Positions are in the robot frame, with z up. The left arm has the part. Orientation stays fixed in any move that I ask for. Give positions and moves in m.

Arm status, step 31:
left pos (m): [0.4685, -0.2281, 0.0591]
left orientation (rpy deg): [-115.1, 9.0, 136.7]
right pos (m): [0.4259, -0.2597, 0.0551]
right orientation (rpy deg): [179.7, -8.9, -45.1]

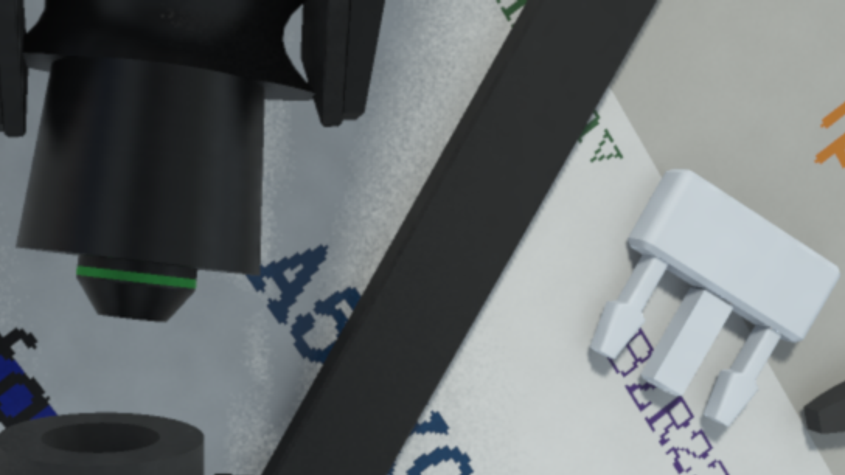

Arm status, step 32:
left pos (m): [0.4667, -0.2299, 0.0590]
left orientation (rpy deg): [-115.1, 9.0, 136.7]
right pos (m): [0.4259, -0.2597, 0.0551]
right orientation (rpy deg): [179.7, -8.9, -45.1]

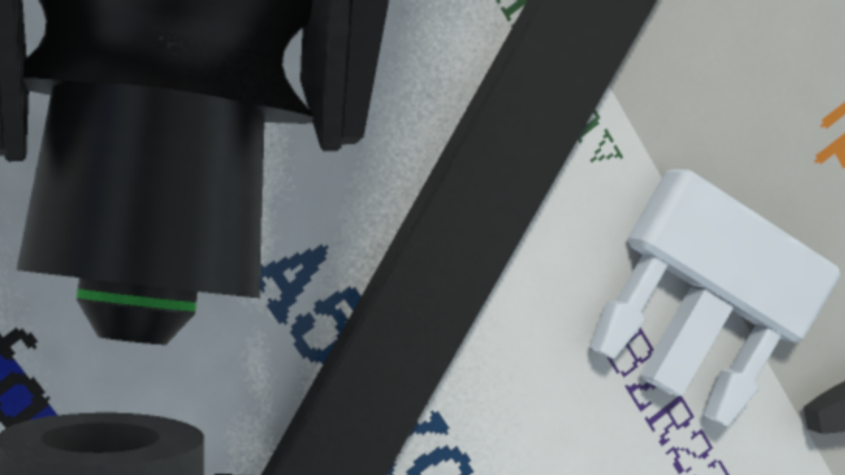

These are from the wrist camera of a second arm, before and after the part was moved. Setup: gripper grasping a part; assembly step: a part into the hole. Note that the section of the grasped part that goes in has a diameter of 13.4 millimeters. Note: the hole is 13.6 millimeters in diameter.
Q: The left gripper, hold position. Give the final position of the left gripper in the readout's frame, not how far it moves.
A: [0.4667, -0.2299, 0.0590]
